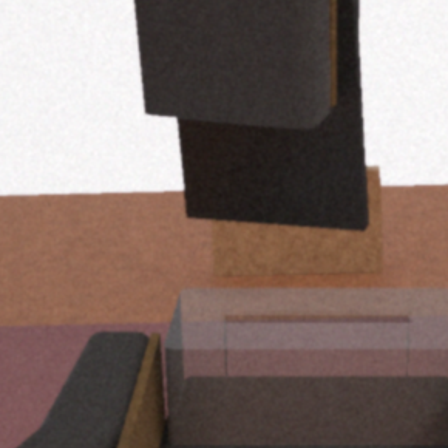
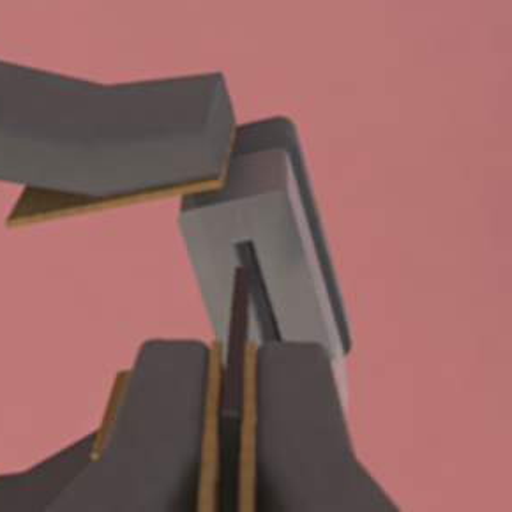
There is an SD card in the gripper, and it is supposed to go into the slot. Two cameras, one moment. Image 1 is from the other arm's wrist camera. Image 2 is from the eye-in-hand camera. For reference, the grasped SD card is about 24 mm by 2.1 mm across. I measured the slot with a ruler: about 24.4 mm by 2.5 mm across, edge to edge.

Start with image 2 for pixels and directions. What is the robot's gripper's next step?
Tilt the SD card's tail end 3° away from the camera, pivoting on its leading end. Turn it 17° counterclockwise, as seen from its tail end. Shift the SD card 0.003 m right and 0.004 m away from the camera. Then guide it straight in.
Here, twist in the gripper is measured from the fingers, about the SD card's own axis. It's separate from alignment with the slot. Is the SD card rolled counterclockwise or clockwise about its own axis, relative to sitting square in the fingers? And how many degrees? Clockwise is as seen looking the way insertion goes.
clockwise, 1°
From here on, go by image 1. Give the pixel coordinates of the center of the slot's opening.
(316, 316)
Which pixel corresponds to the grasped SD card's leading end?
(276, 222)
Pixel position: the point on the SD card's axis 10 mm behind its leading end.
(270, 148)
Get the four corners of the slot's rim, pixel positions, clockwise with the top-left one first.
(225, 311), (407, 311), (409, 321), (223, 321)
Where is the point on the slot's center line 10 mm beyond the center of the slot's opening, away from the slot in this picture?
(316, 247)
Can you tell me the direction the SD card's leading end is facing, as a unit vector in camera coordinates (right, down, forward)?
[0.06, 0.96, 0.27]
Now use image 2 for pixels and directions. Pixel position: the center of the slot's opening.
(265, 315)
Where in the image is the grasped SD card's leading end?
(240, 348)
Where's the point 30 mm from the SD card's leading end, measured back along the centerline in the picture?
(228, 499)
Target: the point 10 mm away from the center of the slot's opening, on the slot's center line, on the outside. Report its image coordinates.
(265, 356)
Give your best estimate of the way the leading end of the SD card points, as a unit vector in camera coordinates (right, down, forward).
[0.05, -0.28, 0.96]
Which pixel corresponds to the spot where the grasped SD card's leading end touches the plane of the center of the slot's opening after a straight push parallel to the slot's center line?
(242, 289)
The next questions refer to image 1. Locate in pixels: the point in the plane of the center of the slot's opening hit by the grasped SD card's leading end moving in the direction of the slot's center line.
(277, 324)
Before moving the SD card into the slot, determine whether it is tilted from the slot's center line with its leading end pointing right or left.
right
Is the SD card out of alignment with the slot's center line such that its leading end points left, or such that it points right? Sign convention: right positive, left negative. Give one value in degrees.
3
